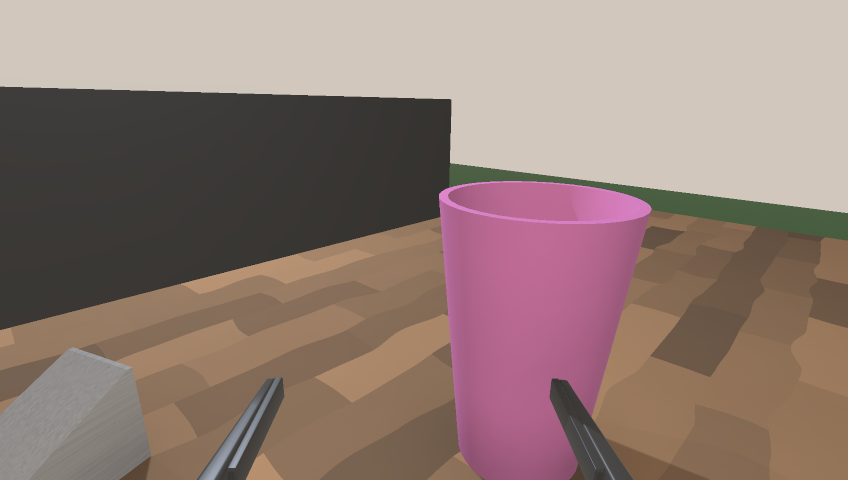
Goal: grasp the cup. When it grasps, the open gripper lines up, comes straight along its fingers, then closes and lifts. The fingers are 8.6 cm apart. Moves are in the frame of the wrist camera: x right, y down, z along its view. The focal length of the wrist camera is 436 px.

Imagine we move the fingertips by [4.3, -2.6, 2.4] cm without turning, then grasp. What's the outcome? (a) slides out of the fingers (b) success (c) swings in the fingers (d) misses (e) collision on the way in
b

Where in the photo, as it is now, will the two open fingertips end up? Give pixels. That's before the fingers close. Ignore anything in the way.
[417, 295] and [643, 297]

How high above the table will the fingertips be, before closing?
7.6 cm
